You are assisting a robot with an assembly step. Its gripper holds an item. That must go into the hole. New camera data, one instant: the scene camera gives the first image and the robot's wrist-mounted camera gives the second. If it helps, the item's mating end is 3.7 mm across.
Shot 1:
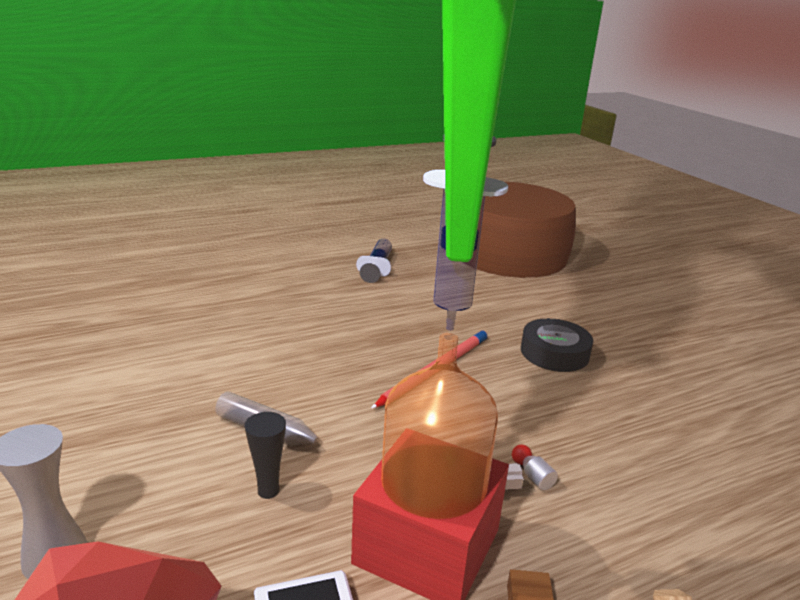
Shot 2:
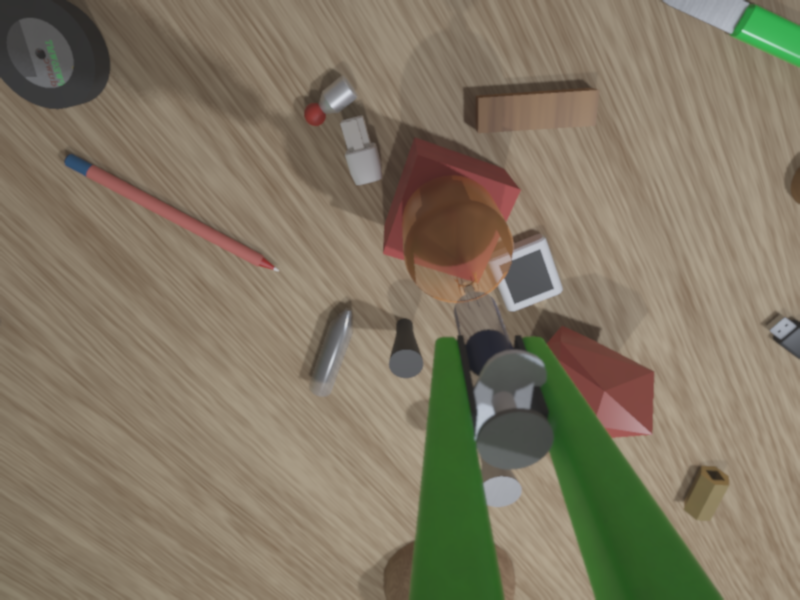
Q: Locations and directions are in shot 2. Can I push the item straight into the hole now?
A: Yes. It's lined up and straight, so push it straight in.
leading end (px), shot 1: (449, 328)
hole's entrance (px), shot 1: (449, 337)
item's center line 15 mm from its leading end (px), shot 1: (453, 294)
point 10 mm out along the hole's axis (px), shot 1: (451, 314)
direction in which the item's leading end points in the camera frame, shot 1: [-0.06, 0.89, 0.46]
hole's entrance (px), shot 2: (469, 289)
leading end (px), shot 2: (470, 294)
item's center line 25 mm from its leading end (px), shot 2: (481, 331)
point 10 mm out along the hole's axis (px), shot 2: (472, 302)
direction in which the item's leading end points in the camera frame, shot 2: [-0.02, -0.47, 0.88]
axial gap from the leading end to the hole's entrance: 3.8 mm
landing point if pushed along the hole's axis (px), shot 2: (469, 289)
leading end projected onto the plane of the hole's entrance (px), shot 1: (449, 337)

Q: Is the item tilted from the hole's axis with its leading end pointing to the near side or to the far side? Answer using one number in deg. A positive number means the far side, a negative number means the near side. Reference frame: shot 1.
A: 0
